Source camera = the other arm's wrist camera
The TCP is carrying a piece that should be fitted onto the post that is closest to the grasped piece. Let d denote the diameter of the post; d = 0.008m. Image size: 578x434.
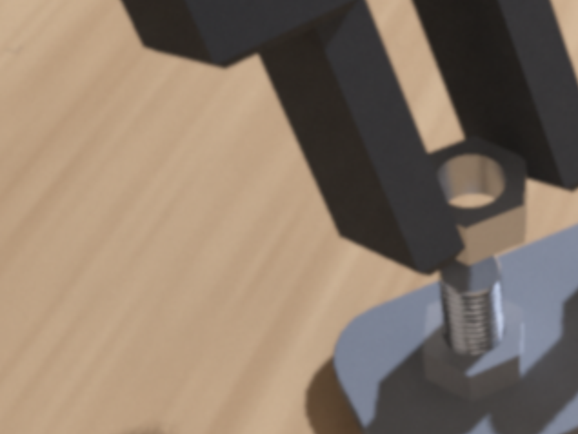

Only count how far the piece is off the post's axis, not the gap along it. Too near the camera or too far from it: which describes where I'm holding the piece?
Too far from it.

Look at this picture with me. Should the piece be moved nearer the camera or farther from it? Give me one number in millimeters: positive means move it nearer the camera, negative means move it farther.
+1 mm

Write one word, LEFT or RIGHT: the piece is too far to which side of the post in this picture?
RIGHT
